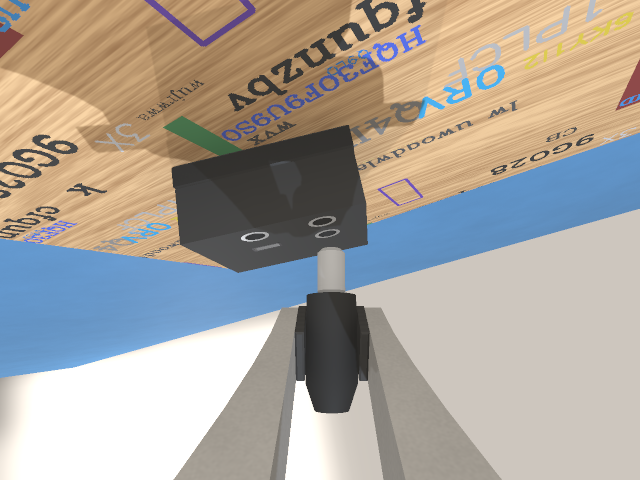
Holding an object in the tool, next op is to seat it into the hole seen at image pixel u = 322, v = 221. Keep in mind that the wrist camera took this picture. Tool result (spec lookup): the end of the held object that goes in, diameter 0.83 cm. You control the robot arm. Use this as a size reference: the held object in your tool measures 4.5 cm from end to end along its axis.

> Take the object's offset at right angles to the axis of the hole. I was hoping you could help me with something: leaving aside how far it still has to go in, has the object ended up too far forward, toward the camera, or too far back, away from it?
forward
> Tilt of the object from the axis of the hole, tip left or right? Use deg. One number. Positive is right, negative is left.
11
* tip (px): (331, 249)
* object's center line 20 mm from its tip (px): (331, 316)
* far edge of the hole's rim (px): (323, 224)
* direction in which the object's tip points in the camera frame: [0.00, -0.96, 0.27]
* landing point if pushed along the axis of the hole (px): (316, 178)
